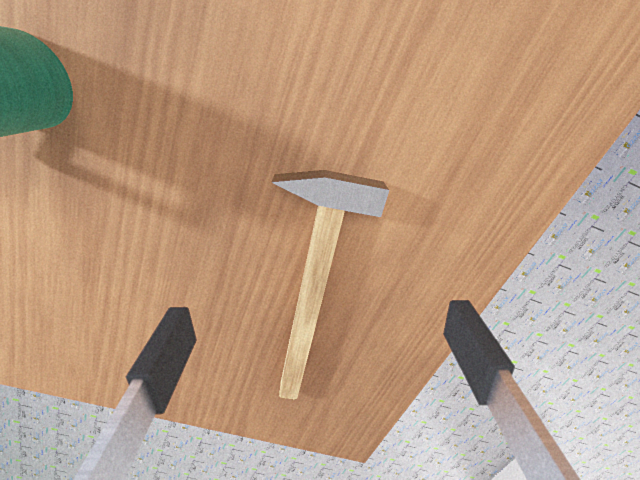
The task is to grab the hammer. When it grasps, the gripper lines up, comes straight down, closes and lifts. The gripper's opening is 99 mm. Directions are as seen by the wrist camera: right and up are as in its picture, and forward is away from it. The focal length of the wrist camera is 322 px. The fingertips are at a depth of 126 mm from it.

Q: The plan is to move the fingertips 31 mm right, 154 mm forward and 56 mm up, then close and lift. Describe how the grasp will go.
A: It's held firmly, and lifts cleanly.
